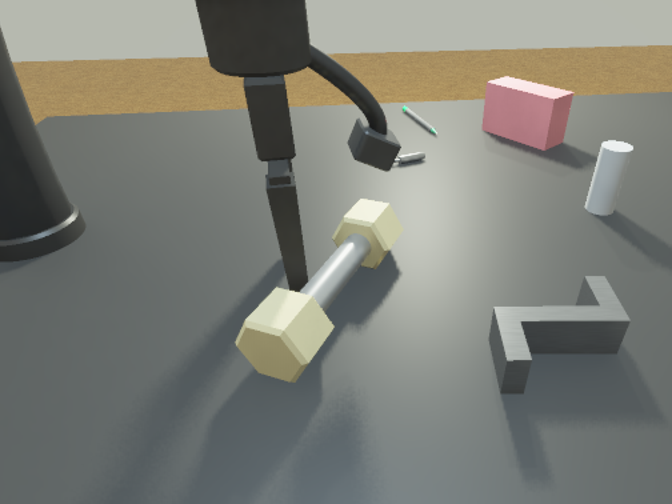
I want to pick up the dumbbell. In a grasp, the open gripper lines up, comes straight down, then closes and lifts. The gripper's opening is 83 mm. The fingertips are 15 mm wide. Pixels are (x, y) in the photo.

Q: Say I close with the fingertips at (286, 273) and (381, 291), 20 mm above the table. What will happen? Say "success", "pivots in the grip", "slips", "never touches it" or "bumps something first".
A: success
